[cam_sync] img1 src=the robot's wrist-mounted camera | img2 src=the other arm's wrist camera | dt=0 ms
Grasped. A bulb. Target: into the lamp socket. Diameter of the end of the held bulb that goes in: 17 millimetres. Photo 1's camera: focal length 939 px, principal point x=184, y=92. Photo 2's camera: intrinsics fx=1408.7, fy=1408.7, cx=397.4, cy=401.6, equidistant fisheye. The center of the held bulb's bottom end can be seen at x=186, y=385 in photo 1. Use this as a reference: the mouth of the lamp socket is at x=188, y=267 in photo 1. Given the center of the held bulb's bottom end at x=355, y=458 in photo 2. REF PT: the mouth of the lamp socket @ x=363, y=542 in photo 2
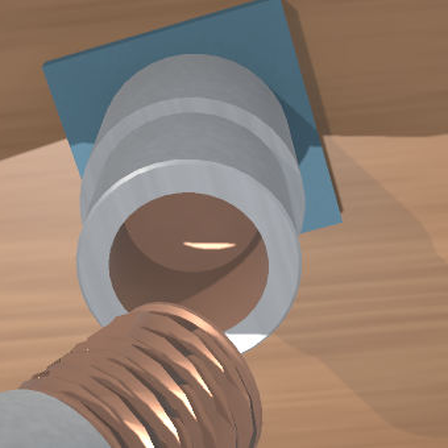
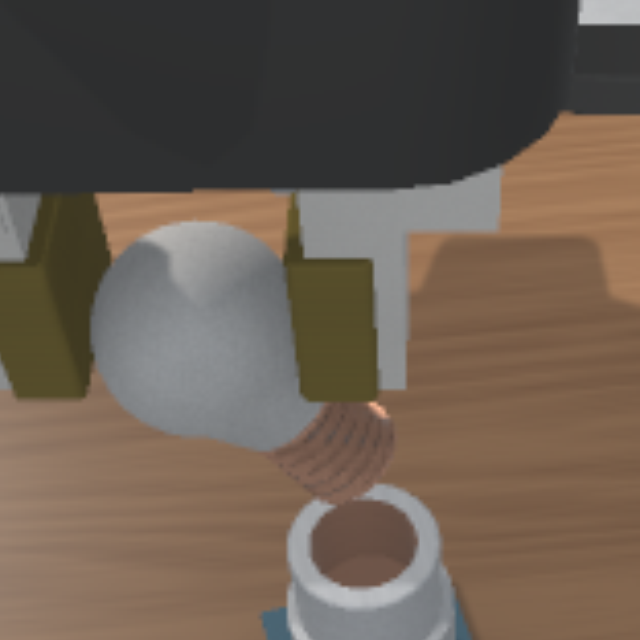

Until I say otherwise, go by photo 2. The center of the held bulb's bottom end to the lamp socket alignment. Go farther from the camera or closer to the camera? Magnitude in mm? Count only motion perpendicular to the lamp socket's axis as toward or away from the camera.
0 mm
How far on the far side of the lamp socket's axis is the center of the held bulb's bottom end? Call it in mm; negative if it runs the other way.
0
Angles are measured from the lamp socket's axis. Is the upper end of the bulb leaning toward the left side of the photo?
Yes
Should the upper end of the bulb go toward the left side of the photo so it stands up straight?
No
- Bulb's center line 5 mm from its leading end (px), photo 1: x=152, y=413
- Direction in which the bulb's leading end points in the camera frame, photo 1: [0.57, -0.24, 0.79]
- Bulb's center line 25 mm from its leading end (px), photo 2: x=248, y=370
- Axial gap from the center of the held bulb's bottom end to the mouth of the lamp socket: 23 mm
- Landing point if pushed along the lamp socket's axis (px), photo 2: x=365, y=544
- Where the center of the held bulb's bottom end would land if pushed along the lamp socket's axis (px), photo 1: x=191, y=269
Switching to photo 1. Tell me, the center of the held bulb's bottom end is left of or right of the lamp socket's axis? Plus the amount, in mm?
0 mm
